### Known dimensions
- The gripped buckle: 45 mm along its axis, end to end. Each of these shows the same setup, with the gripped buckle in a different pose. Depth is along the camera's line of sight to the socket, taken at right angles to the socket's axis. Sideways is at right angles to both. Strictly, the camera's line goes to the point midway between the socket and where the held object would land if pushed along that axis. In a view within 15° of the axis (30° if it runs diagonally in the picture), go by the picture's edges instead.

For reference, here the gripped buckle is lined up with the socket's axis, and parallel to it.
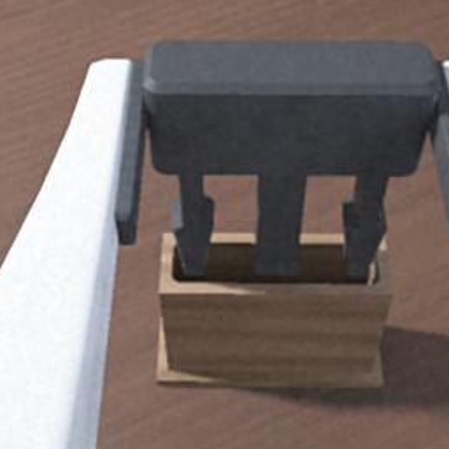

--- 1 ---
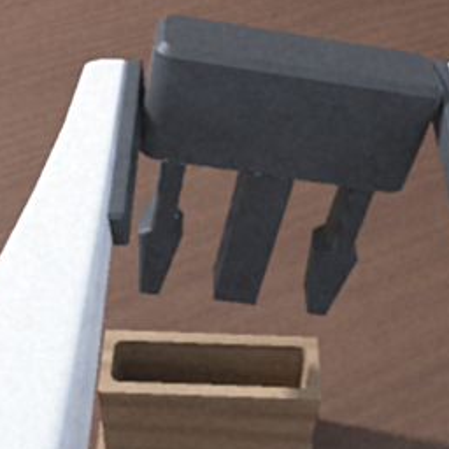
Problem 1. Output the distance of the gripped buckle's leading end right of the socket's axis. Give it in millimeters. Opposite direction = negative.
2.7
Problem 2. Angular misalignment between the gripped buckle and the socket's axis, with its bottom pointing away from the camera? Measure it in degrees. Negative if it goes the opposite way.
-9
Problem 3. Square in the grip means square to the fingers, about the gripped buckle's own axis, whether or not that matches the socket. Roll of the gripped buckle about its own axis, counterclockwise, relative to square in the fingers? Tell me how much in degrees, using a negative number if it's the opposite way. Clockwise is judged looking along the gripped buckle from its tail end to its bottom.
1
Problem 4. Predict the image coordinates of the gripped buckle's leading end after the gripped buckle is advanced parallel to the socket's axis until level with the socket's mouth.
(226, 356)

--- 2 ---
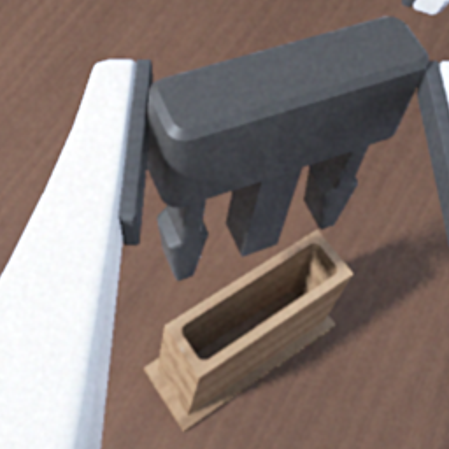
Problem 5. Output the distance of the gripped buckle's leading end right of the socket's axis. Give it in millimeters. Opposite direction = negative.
-5.9
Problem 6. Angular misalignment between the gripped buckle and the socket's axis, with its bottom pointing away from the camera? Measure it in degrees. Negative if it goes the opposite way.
-2
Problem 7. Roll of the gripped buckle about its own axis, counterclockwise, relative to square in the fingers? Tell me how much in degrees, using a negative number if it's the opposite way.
24
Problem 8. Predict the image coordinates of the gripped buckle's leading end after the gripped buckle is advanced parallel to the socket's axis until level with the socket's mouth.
(231, 294)

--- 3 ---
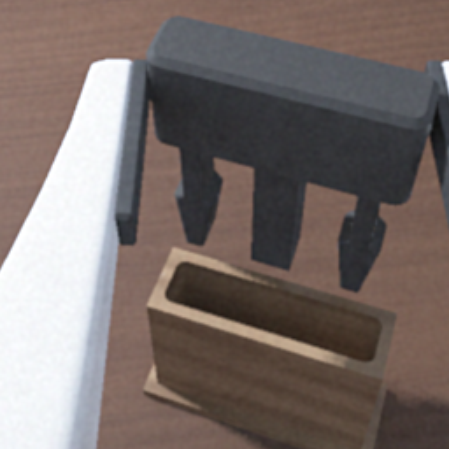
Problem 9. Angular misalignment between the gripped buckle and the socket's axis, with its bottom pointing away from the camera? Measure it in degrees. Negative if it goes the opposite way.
3
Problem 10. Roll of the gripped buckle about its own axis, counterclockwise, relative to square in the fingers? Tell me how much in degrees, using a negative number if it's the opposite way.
-18
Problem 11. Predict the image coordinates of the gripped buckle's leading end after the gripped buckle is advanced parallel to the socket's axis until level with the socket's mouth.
(275, 251)

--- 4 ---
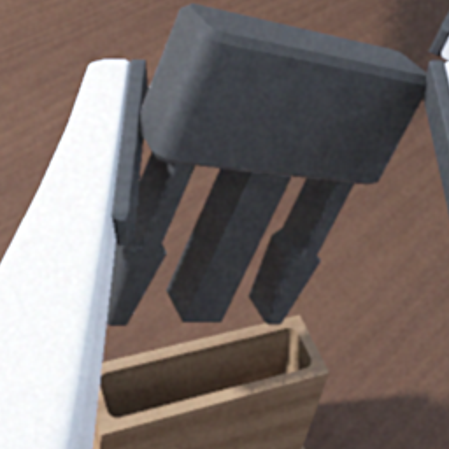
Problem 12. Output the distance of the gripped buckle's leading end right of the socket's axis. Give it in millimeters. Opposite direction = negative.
-4.2
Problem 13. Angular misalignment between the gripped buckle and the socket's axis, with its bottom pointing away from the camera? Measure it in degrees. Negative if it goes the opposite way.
-17
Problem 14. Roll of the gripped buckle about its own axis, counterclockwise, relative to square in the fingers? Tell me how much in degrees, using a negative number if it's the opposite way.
26
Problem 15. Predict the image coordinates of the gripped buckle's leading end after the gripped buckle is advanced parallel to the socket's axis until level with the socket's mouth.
(182, 366)

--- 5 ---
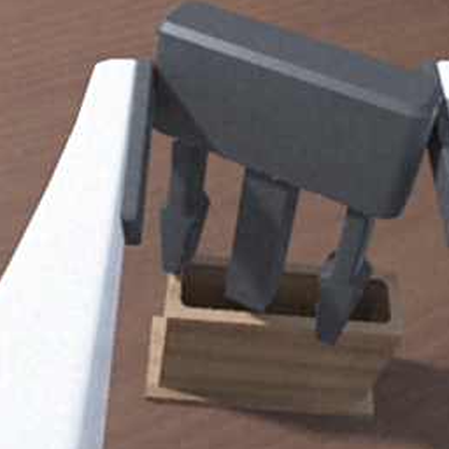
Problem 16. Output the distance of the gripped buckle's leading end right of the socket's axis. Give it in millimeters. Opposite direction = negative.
-5.1
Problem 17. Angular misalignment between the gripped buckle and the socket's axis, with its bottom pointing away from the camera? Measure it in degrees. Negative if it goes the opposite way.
-14
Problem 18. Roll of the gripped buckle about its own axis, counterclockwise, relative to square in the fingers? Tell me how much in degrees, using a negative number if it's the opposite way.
-25
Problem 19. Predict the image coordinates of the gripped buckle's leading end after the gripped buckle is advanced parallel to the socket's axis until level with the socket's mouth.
(249, 302)
